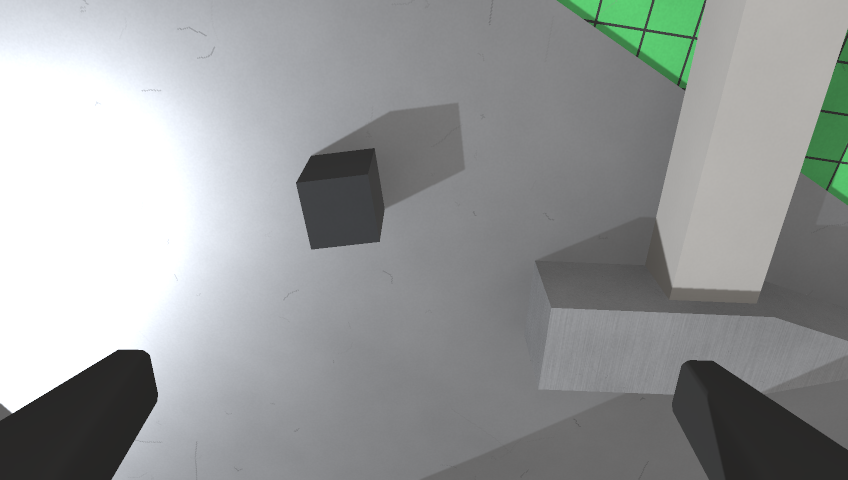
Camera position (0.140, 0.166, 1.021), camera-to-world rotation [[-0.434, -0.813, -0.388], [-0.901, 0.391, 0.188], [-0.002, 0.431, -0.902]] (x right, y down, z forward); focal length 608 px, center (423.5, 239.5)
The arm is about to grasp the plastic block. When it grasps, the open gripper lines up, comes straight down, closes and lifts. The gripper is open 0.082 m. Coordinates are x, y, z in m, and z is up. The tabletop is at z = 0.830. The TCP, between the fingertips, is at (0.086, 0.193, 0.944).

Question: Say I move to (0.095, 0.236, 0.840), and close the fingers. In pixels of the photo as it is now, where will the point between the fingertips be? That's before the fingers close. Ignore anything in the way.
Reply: (288, 195)

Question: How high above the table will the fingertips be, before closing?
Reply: 0.010 m

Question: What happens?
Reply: It's held firmly, and lifts cleanly.
